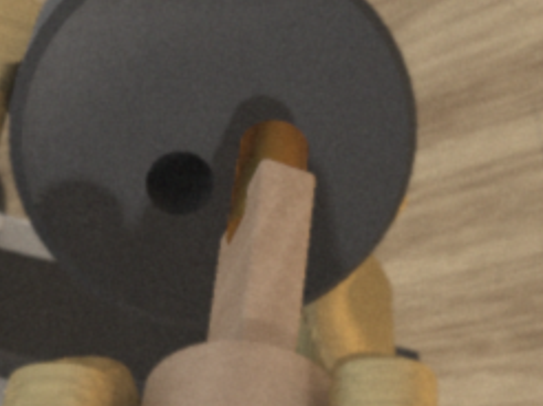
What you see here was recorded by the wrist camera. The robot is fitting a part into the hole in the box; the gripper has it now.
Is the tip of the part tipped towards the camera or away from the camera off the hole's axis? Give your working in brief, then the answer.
Tip at (275, 145)
20 mm back along its center line: (251, 334)
If it were straight, that would be at (322, 221)
The difference has a component of 90.8 px away from the camera
At about 13.7 px/mm, that's 90.8 / 13.7 = 6.6 mm
Its tail end leans asin(6.6 / 20) = 19° that way, so its tip points towards the camera
So: towards
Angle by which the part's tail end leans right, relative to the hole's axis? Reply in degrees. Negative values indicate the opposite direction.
-21
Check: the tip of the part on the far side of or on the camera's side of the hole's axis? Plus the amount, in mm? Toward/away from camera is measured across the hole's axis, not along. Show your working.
Tip at (275, 145), hole at (180, 183)
Gap along the axis ≈ 7.1 mm
Pushed straight in, it lands at (262, 125)
Its miss has a component of 22.1 px towards the camera
Scale that way ≈ 10.96 px/mm
Offset = 22.1 / 10.96 = 2.0 mm
So: 2.0 mm to the camera's side
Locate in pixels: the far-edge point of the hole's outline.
(193, 212)
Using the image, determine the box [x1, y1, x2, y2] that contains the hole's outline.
[145, 150, 214, 215]
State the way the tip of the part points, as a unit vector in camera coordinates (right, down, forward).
[-0.01, -0.69, 0.73]
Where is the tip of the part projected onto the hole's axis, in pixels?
(186, 207)
